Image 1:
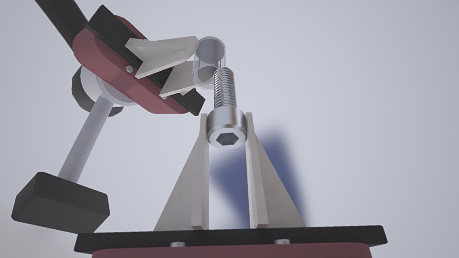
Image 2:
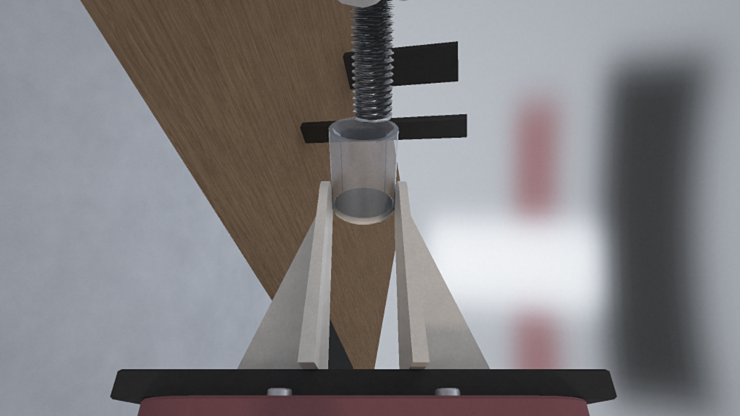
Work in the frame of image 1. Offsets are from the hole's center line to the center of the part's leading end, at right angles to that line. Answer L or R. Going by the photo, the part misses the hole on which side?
R
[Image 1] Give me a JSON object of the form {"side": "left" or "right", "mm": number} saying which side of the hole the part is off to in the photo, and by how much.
{"side": "right", "mm": 8.2}
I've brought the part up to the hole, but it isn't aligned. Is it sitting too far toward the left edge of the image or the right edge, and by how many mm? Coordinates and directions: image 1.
The right edge, 8.2 mm
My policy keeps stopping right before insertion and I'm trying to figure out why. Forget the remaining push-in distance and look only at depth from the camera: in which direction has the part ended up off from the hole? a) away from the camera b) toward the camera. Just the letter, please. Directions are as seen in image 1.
b
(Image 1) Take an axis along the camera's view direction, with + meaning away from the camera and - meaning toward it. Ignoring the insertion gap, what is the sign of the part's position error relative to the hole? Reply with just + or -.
-
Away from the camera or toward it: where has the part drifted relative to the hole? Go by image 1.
Toward it
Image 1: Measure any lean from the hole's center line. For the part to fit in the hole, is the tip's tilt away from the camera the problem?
Yes
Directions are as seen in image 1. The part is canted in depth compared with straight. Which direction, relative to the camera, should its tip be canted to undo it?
Toward the camera
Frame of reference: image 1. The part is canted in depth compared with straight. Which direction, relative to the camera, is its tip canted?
Away from the camera
